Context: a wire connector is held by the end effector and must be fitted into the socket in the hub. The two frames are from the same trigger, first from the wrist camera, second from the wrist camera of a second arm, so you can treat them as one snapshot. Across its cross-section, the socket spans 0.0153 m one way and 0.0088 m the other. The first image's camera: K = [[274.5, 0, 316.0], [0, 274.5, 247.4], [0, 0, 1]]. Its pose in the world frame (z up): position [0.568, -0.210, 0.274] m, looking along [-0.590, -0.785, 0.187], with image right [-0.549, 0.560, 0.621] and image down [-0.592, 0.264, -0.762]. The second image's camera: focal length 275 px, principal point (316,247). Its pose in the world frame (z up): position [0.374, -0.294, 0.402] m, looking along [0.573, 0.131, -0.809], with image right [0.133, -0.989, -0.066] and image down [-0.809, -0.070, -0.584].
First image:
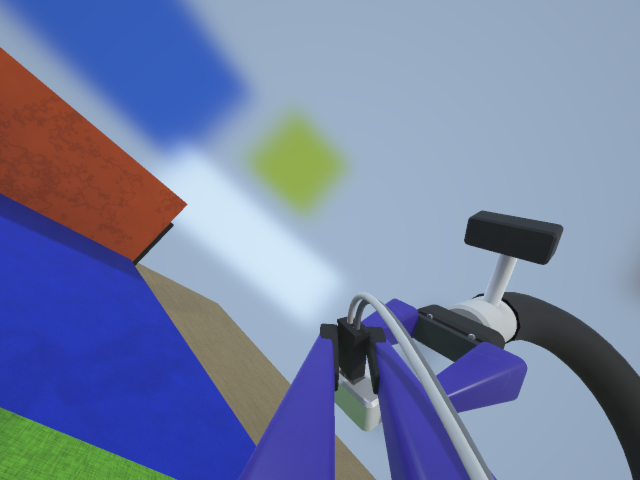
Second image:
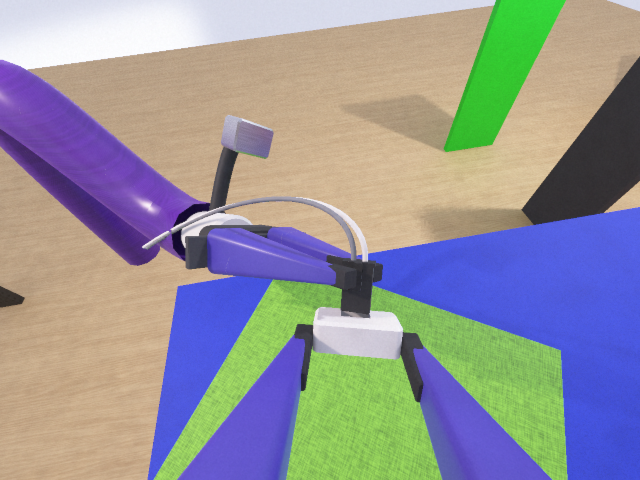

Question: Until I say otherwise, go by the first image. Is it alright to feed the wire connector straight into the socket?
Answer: No. Twist the wire connector 11 degrees anticlockwise, as seen from its tail end. Then guide it straight in.
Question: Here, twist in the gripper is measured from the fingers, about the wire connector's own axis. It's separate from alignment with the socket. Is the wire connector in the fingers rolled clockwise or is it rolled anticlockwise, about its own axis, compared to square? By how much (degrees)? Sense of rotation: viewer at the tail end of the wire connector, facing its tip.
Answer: 30 degrees anticlockwise
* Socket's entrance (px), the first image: (349,372)
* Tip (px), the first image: (349,369)
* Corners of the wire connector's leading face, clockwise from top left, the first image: (335,362), (348,358), (364,376), (350,381)
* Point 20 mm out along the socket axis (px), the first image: (351,340)
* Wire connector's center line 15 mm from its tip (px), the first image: (351,345)
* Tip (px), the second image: (355,309)
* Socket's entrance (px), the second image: (355,313)
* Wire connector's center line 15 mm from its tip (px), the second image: (357,282)
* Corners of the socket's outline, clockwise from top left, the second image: (341,309), (368,312), (370,318), (341,316)
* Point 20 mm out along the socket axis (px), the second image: (358,277)
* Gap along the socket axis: 2.3 mm
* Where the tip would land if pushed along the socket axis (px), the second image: (355,314)
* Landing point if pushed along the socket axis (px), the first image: (349,372)
